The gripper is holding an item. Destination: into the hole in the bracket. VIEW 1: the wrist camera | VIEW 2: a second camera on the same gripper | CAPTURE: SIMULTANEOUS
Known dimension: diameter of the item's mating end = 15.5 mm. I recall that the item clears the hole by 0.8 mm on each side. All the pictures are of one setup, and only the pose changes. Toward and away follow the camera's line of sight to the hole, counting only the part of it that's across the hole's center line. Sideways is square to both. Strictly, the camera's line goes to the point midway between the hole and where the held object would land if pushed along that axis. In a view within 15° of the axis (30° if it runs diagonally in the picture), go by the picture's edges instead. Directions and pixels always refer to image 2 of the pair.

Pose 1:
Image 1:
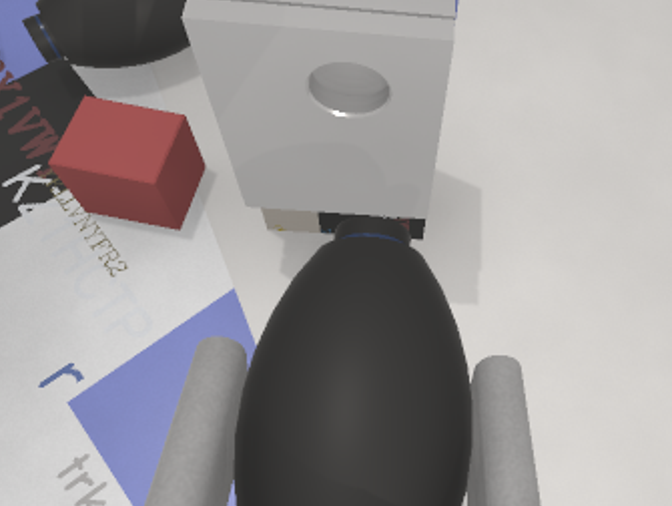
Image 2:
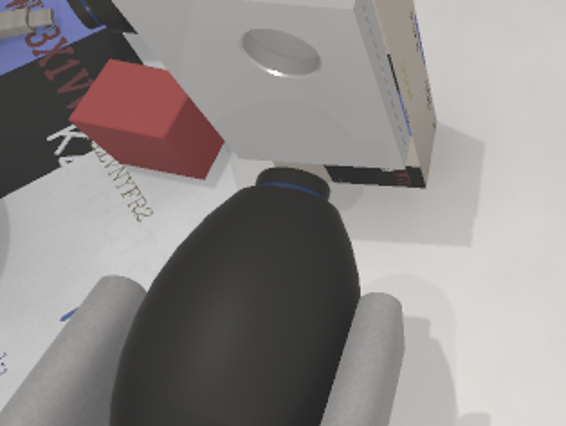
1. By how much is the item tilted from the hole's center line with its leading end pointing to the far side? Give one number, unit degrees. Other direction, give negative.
0

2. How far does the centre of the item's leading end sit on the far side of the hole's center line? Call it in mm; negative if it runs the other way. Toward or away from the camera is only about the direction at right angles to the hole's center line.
5.0

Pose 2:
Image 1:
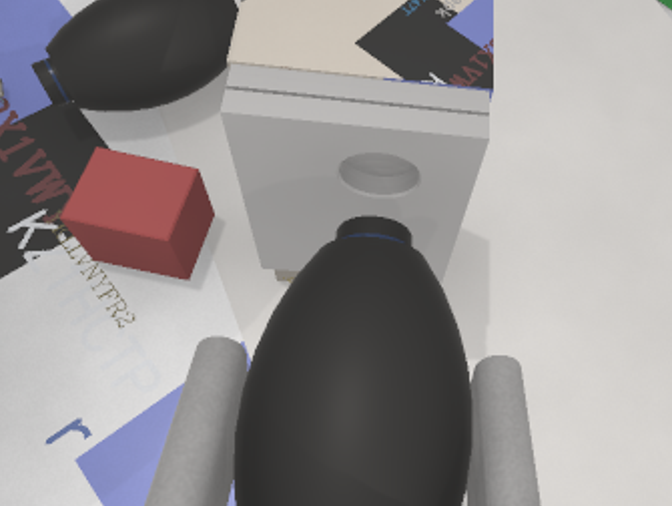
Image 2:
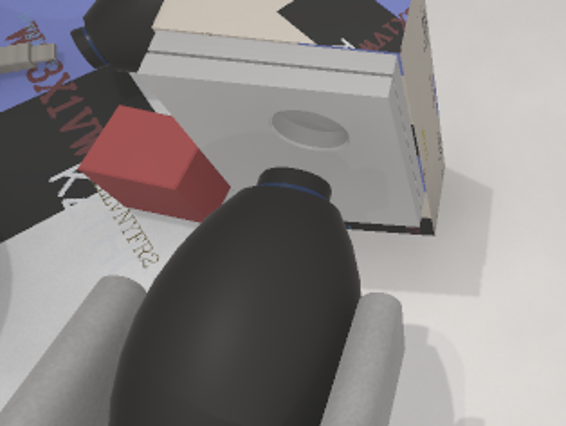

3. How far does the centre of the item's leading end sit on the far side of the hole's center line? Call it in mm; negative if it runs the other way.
0.1

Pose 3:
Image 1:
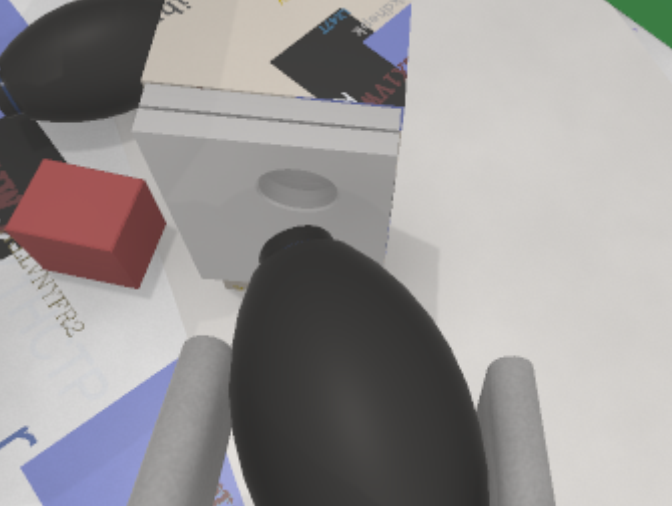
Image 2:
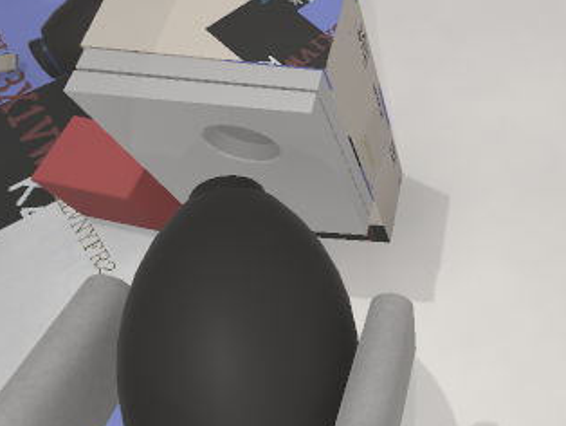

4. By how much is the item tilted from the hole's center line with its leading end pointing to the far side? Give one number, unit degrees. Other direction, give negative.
18

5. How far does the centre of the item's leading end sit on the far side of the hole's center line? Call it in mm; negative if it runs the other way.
-2.3

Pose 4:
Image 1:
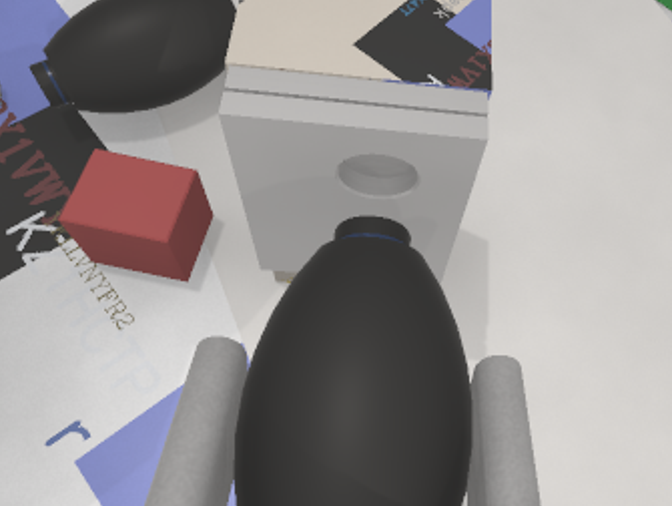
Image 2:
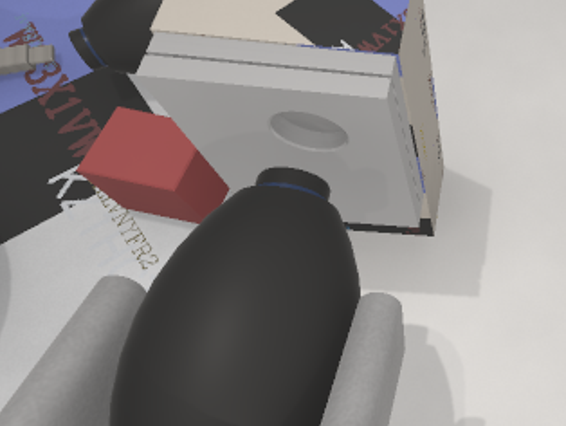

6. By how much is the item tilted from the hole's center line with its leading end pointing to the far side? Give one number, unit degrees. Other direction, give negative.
0

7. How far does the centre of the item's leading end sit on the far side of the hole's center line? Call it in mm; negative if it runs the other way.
0.0

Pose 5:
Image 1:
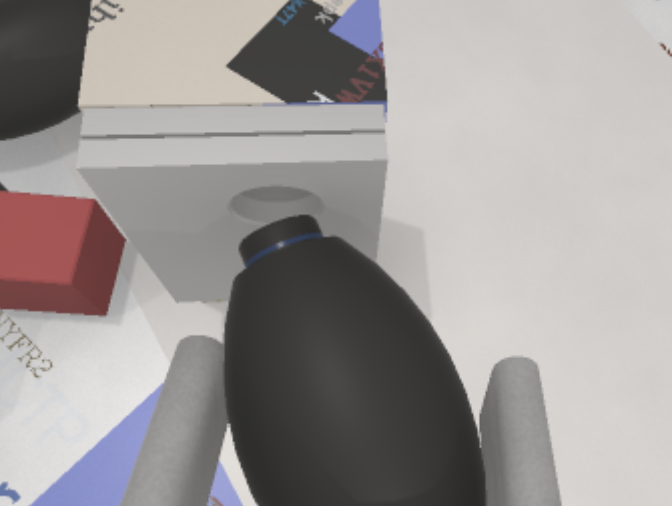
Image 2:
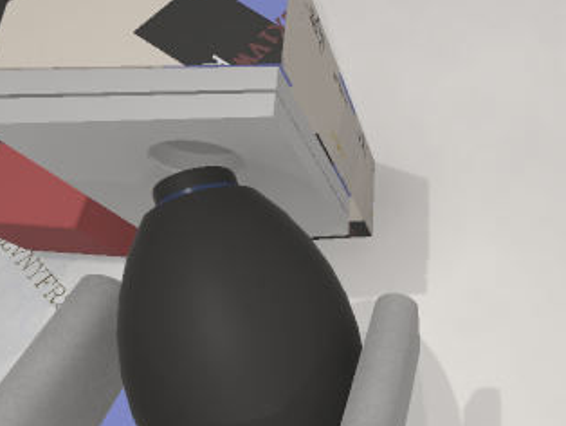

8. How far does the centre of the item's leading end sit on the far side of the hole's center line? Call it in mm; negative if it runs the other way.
0.0
